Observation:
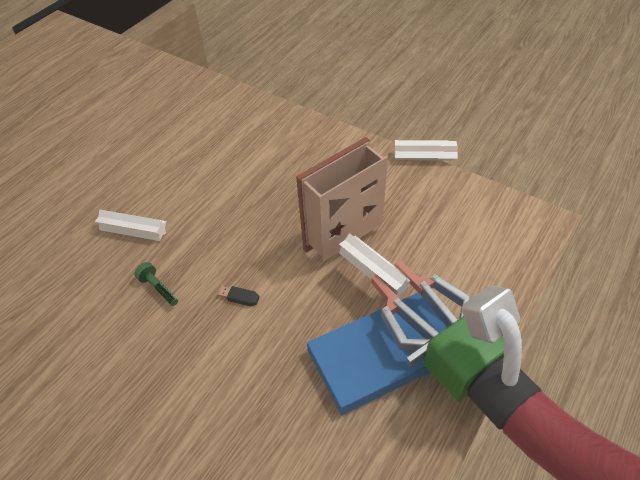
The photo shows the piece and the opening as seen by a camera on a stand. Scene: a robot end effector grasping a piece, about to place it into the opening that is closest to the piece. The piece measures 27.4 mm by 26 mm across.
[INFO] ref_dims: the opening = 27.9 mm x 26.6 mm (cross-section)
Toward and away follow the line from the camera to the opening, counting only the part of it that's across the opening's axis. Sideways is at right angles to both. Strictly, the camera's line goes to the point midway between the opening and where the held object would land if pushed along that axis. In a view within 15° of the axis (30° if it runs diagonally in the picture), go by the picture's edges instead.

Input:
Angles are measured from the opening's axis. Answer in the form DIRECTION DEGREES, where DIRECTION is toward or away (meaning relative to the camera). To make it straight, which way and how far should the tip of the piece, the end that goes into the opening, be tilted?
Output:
away 3

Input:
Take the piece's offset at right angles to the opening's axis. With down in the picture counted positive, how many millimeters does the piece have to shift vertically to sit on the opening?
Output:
-2.6 mm

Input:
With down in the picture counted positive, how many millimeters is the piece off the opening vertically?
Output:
2.6 mm

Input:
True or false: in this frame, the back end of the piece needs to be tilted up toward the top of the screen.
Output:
False
